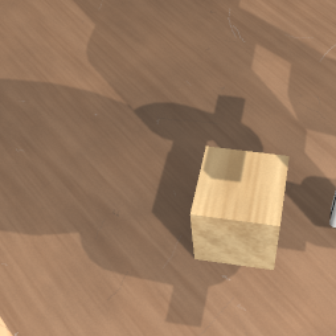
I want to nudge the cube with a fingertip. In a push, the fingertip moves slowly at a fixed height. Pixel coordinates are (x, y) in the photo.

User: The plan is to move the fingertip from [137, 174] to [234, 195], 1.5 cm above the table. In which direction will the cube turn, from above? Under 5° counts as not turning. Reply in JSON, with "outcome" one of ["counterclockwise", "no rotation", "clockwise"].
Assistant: {"outcome": "clockwise"}
